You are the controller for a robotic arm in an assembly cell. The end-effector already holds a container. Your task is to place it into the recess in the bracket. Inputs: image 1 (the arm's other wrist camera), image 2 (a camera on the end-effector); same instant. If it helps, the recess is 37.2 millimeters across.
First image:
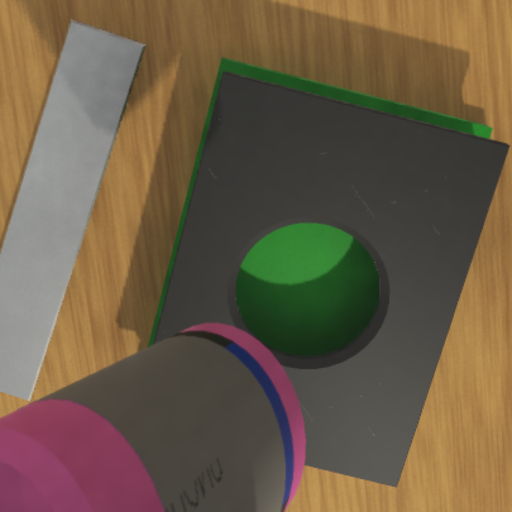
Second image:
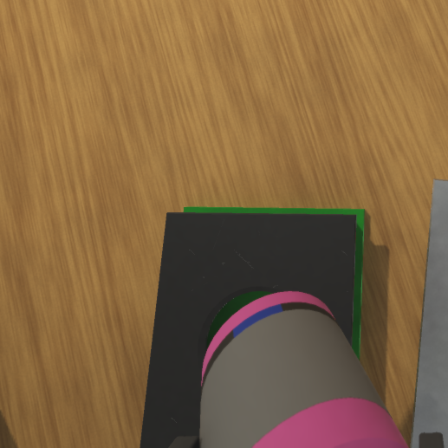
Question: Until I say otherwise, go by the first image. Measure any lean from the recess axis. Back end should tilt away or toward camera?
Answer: away
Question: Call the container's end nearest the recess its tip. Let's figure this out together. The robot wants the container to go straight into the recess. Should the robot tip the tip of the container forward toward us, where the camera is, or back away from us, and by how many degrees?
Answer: Forward toward us, 22.2 degrees.
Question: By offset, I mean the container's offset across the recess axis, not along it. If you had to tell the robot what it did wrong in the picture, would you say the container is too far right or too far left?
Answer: I'd say it's too far left.
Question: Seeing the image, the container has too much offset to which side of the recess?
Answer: The left
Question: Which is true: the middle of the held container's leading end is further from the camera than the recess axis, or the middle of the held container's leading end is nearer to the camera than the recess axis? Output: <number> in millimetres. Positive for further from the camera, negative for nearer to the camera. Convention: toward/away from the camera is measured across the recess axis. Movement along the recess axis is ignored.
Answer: +5.7
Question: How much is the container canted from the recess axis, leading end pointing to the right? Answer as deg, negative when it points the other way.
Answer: +23.6
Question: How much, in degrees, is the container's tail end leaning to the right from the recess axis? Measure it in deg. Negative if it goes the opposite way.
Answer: -23.6
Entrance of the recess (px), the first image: (308, 294)
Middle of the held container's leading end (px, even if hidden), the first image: (224, 418)
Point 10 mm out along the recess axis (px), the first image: (313, 319)
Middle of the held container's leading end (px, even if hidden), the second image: (274, 348)
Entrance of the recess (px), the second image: (254, 345)
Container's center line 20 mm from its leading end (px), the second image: (287, 400)
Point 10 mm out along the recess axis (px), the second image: (241, 358)
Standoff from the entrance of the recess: 30.5 mm
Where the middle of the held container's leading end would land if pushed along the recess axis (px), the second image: (305, 311)
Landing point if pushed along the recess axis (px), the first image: (229, 320)
